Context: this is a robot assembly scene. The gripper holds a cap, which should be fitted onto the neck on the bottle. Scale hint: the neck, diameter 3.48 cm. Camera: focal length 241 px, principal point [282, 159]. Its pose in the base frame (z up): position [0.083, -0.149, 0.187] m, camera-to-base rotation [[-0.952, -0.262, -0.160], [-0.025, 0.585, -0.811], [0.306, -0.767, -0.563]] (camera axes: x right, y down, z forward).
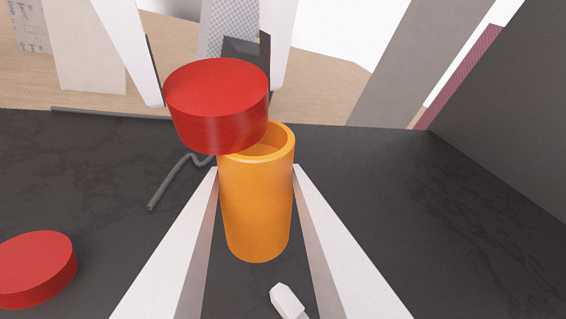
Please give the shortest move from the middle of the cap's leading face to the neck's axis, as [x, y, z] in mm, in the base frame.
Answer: [-13.4, 3.7, 3.4]

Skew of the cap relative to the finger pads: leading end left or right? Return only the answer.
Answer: right

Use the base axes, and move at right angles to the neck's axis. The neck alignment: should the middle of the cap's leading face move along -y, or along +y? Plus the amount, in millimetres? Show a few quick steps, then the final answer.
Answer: Move right ≈ 12.8 mm, along [-0.94, -0.20, 0.27]
Move farther from the camera ≈ -6.5 mm, along [0.21, -0.98, -0.01]
y: 12.8 × -0.2 + -6.5 × -0.98 = 3.8 mm
So: 3.8 mm +y

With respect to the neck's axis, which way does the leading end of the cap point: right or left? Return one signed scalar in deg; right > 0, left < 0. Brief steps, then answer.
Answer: Leading end at [224, 122]
10 mm back along its center line: [220, 103]
If it were straight, that would be at [221, 100]
The difference has a component of 0.8 px left
At about 2.53 px/mm, that's 0.8 / 2.53 = 0.3 mm
Its back end leans asin(0.3 / 10) = 2° that way, so its leading end points right
So: 2

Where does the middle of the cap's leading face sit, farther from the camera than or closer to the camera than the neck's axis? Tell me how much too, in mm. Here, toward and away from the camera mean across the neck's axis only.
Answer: 6.5 mm farther

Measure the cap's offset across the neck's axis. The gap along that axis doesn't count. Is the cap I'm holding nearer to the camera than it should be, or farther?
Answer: It's farther than it should be.

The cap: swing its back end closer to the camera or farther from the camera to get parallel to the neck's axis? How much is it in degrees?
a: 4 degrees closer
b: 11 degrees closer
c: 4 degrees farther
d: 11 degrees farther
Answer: d

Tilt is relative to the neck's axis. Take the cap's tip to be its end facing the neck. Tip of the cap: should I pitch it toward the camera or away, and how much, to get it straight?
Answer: Toward, 11°

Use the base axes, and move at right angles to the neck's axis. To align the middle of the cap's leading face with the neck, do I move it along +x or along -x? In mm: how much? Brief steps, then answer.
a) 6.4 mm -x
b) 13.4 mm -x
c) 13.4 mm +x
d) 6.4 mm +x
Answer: Move right ≈ 12.8 mm, along [-0.94, -0.20, 0.27]
Move farther from the camera ≈ -6.5 mm, along [0.21, -0.98, -0.01]
x: 12.8 × -0.94 + -6.5 × 0.21 = -13.4 mm
So: b

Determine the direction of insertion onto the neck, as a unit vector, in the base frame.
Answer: [-0.26, -0.05, -0.96]

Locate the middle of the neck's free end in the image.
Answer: [255, 136]

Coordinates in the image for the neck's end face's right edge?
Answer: [292, 133]

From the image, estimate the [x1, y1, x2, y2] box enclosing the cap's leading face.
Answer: [177, 96, 268, 155]

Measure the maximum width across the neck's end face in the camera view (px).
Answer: 78

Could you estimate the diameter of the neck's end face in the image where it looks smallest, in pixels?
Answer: 43

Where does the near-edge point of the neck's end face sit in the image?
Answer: [258, 160]

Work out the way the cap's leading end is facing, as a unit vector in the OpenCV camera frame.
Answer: [-0.05, 0.64, 0.76]

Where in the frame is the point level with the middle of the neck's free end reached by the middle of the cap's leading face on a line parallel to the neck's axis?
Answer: [224, 129]
